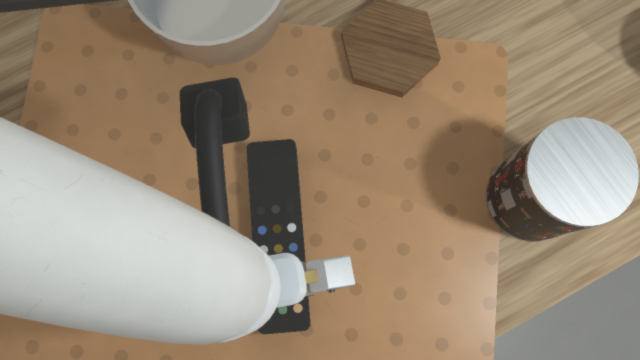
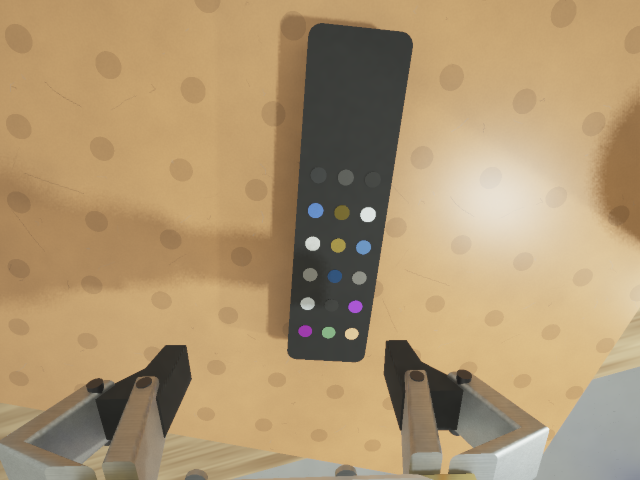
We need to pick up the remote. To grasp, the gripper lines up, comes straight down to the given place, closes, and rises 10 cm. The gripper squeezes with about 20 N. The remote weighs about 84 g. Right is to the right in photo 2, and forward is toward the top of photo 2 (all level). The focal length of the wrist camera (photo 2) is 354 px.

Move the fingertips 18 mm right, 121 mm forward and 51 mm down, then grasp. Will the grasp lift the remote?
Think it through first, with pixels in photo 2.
Open fingertips: [238, 32] and [422, 31]
Their height above the table: 8 mm
Way in: clear.
The fingers overlap it by 9 mm from their tips.
Width at the pads: 41 mm
Once gripped, the pads press on it head-on.
Weight: about 84 g
Center of mass: [339, 216], 75 mm horizontally from the middle of where it's gripped
The pads can hold that.
Answer: Yes.
